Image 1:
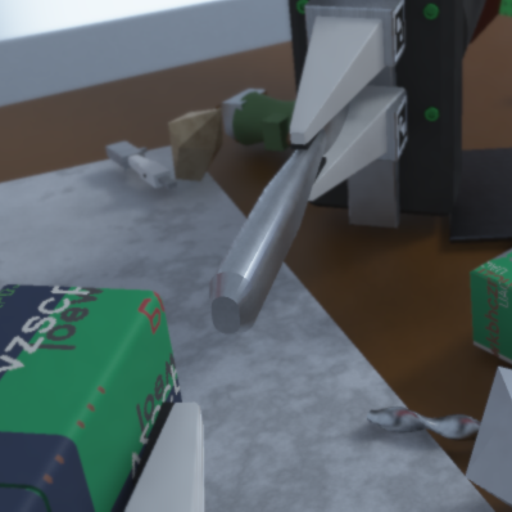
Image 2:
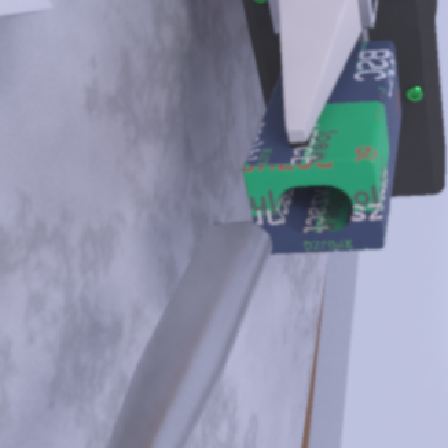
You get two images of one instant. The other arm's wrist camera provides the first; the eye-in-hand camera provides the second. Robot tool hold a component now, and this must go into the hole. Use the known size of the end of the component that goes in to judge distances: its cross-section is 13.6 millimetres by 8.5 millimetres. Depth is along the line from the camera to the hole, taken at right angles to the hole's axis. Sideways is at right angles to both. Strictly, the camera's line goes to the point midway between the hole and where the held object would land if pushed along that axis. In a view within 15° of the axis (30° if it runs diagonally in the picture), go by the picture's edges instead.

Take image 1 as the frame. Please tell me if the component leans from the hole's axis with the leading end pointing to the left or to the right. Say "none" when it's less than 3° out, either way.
none
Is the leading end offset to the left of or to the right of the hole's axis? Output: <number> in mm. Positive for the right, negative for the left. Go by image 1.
+14.1
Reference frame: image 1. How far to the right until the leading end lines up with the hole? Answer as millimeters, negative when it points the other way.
-14.1
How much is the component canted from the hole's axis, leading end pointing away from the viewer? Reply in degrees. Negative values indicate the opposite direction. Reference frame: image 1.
-1.8
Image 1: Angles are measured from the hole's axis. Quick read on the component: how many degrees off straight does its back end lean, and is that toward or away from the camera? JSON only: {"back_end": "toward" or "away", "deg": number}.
{"back_end": "away", "deg": 1.8}
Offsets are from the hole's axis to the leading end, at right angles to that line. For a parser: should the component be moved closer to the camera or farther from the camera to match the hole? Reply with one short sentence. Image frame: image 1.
It should be moved closer to the camera.
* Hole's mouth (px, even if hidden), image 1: (99, 364)
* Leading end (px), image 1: (225, 315)
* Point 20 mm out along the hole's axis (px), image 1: (147, 288)
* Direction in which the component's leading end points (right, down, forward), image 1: [-0.10, 0.45, -0.89]
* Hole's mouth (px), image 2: (315, 208)
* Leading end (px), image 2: (242, 232)
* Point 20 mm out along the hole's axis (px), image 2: (302, 260)
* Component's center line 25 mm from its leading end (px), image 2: (207, 310)
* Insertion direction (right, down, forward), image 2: [0.00, -0.57, 0.82]
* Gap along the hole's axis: 25.5 mm
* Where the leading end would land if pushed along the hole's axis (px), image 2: (265, 168)
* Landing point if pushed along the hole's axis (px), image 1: (179, 414)
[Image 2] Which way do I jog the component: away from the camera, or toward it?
away
